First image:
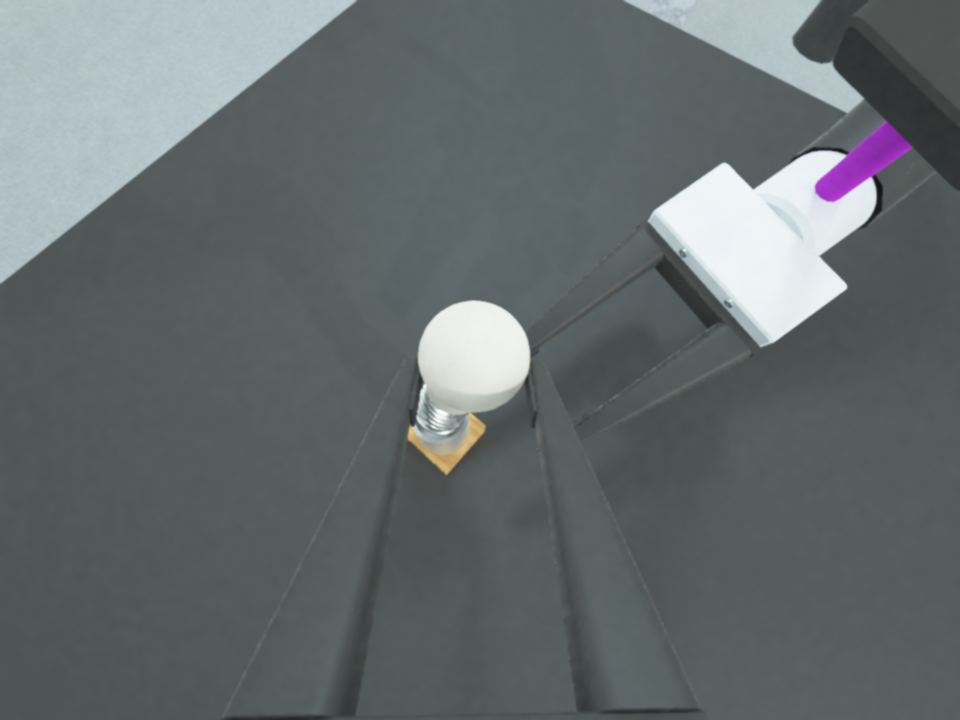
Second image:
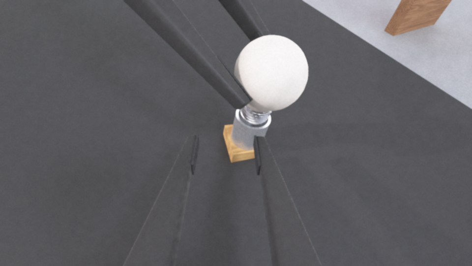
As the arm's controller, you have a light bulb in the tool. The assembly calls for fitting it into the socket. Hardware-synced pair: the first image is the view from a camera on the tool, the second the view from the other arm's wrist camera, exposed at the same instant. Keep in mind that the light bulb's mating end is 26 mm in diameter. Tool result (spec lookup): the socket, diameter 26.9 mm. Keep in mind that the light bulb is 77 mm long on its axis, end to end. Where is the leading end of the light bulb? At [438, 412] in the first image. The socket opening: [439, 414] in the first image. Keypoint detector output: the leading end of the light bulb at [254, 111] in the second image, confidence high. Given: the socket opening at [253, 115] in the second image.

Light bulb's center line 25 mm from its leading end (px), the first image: [453, 389]
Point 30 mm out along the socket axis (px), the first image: [434, 396]
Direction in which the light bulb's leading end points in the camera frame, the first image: [-0.37, 0.53, 0.76]
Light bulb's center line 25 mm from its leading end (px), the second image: [260, 97]
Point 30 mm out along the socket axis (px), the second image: [262, 88]
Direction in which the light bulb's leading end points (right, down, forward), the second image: [-0.10, 0.33, 0.94]
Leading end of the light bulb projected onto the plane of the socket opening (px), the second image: [253, 115]
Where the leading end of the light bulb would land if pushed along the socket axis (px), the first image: [439, 414]

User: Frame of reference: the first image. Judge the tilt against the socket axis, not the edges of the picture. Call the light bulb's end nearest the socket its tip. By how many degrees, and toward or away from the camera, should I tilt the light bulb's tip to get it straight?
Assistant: 3.2 degrees, away from the camera.

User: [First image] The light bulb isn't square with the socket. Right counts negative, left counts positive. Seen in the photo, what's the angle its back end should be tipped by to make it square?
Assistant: 21.4°

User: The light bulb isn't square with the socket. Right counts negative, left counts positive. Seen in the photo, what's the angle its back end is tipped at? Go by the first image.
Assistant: -21.4°
